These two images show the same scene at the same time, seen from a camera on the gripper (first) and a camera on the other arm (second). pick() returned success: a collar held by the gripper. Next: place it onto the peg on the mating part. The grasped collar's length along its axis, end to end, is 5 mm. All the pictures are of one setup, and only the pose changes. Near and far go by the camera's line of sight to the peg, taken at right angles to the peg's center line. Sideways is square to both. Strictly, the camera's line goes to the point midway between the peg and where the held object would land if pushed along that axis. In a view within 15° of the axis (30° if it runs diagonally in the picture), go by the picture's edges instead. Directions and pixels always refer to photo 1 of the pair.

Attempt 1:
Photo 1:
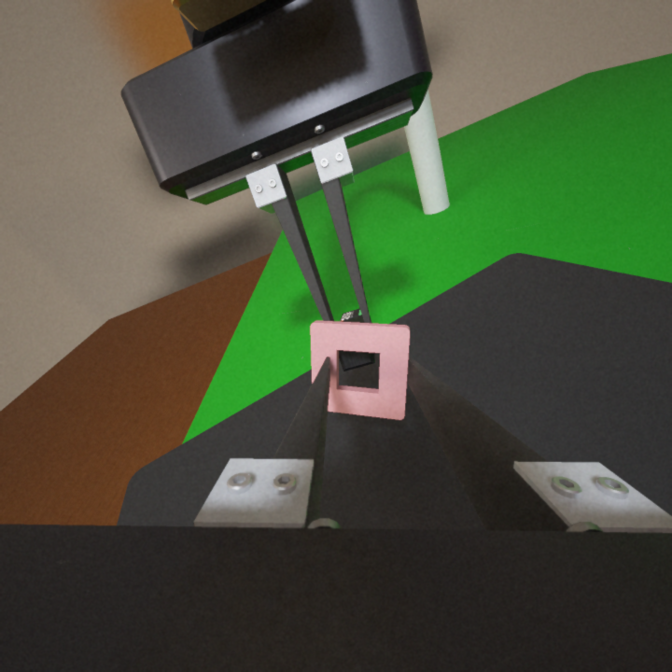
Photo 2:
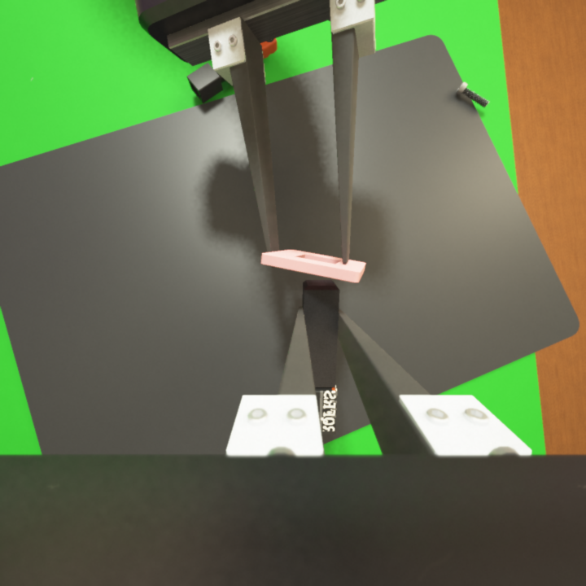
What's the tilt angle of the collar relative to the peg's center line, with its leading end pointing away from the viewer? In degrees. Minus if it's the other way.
-3
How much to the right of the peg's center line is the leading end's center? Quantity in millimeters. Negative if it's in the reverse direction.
4
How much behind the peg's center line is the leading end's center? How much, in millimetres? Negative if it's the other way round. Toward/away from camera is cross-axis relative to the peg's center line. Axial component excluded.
6
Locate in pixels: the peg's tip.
[354, 353]
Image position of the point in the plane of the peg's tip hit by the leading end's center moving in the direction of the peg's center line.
[359, 363]

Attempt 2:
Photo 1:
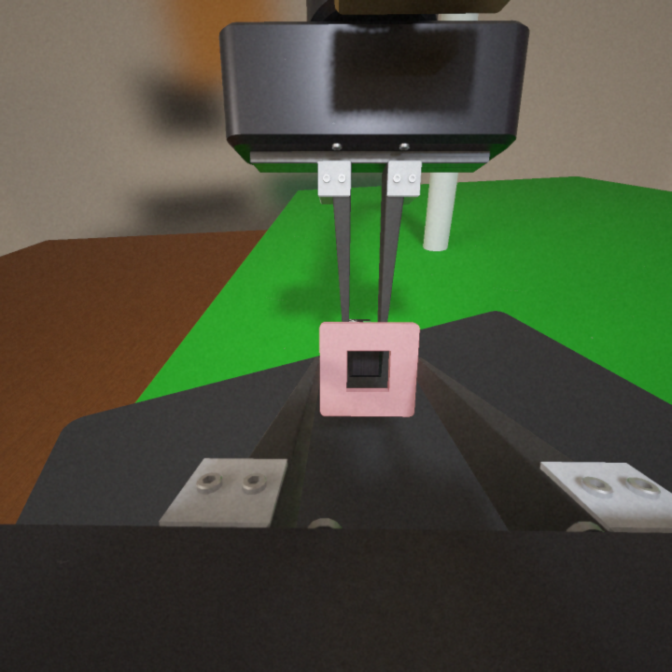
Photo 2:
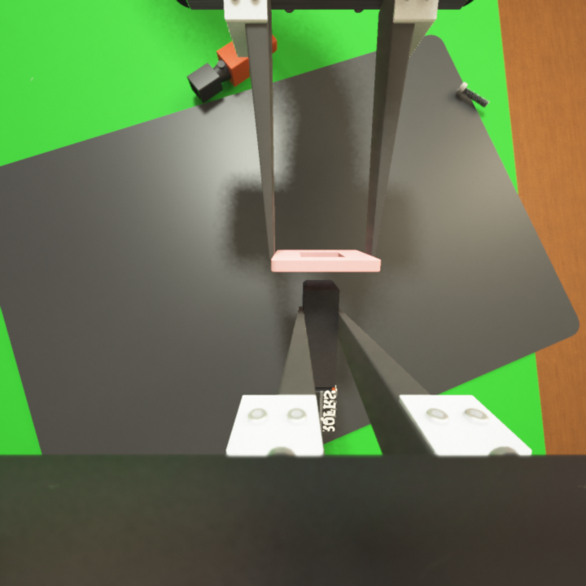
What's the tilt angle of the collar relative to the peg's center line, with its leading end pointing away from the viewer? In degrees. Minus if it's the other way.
0
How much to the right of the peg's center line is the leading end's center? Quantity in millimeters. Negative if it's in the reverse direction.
0
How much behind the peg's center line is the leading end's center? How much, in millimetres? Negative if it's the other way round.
0
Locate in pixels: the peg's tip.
[365, 362]
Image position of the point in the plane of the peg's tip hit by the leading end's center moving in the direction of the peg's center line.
[365, 362]

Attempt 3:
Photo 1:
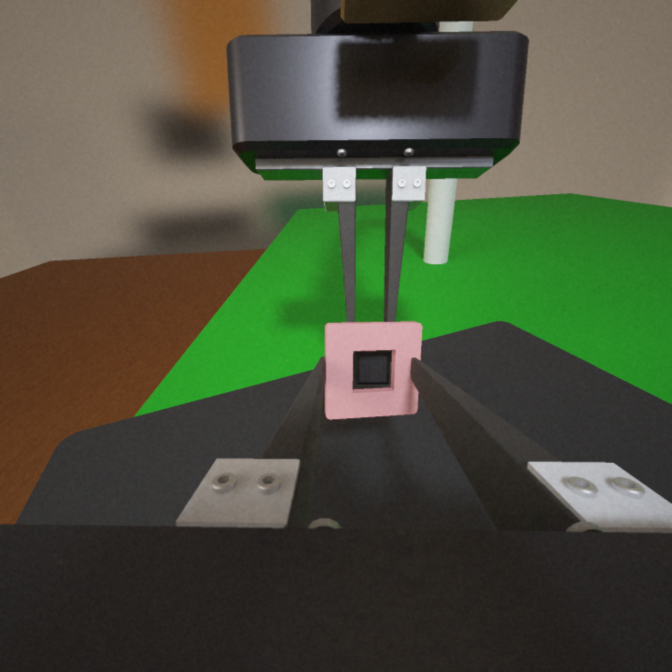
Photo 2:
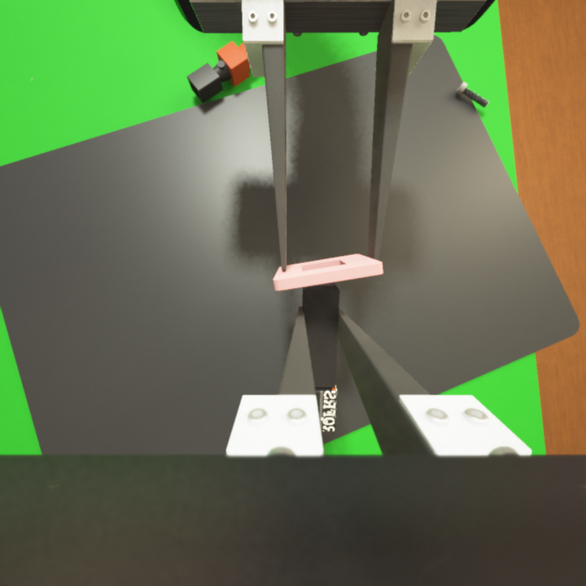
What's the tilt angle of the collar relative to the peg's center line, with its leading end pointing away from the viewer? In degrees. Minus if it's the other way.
-5
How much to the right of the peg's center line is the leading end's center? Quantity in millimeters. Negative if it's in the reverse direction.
-1
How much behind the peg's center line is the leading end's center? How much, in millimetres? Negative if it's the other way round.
-2
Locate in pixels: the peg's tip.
[373, 369]
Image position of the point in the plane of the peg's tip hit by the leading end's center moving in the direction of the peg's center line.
[370, 366]

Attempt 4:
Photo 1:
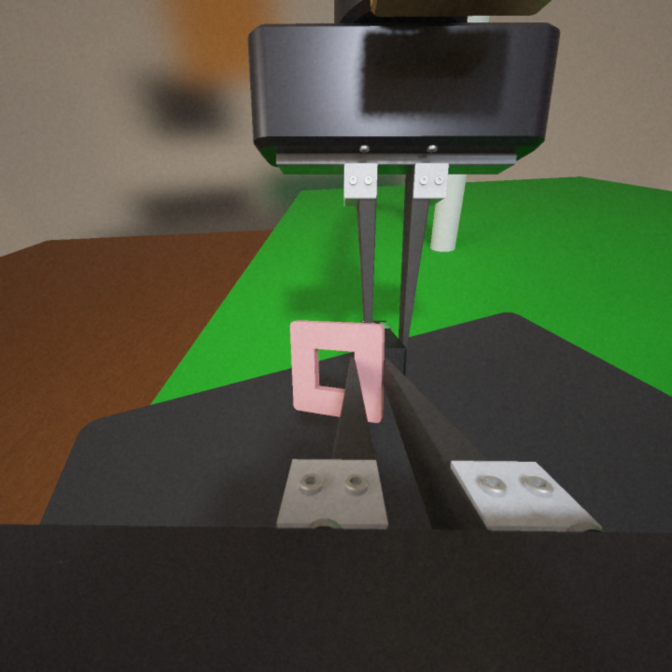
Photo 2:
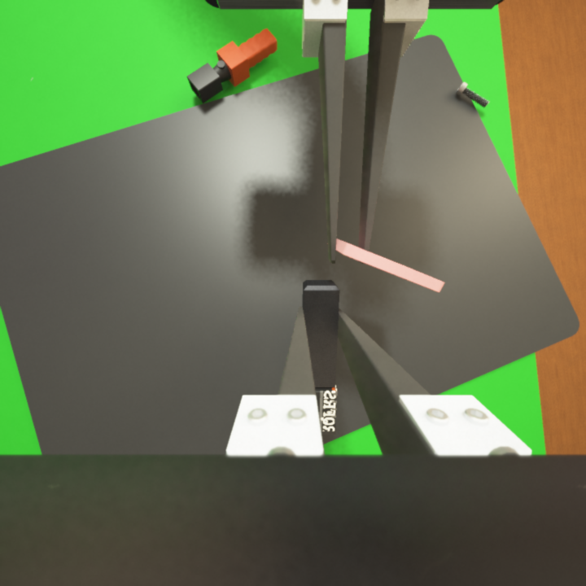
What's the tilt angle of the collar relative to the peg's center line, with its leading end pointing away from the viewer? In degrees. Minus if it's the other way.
7
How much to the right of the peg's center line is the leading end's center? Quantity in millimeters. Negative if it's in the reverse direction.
-29
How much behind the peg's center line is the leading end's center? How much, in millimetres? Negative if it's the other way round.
-9
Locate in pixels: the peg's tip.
[390, 365]
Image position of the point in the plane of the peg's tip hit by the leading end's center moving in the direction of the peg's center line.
[337, 362]

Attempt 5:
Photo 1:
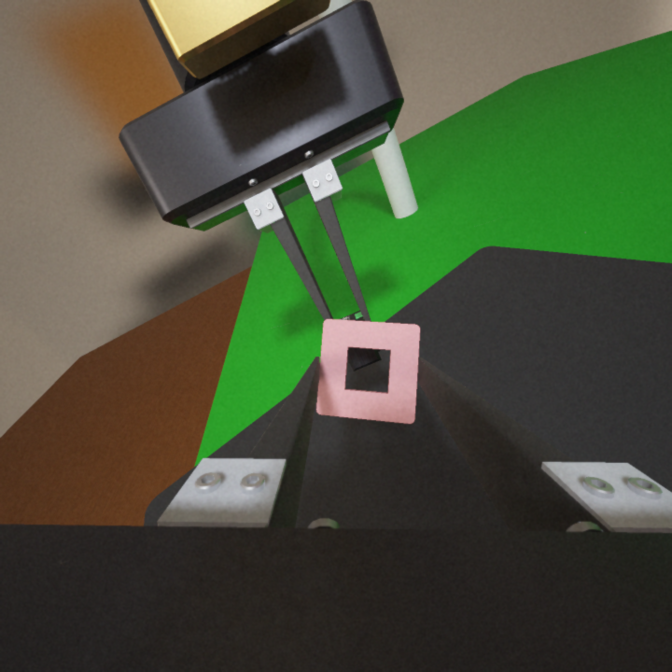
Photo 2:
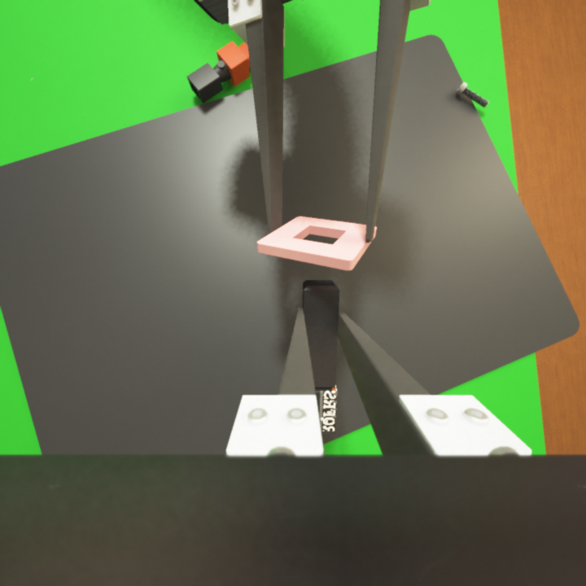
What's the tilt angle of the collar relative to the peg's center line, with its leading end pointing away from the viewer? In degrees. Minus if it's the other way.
18
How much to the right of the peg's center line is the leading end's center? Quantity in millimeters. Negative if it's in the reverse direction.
1
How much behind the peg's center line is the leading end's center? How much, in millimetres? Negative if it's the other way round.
4
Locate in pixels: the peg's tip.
[361, 353]
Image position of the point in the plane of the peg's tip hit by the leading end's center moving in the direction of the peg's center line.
[364, 358]
